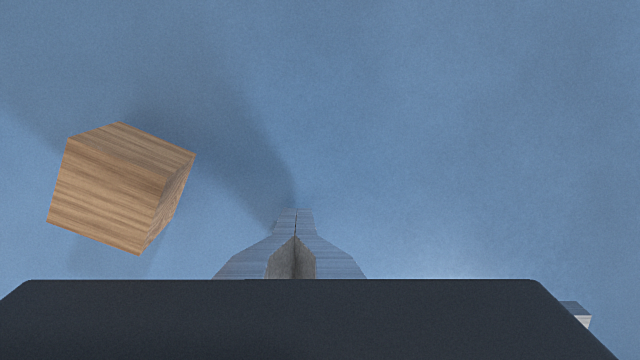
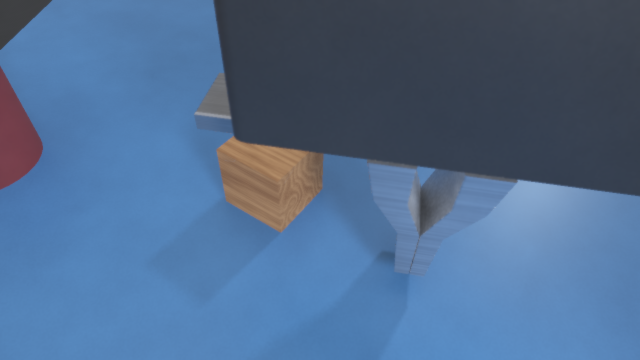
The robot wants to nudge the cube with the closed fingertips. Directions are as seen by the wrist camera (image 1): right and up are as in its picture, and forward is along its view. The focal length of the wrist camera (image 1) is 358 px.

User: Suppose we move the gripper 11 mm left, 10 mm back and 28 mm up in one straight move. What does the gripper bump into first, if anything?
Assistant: Nothing
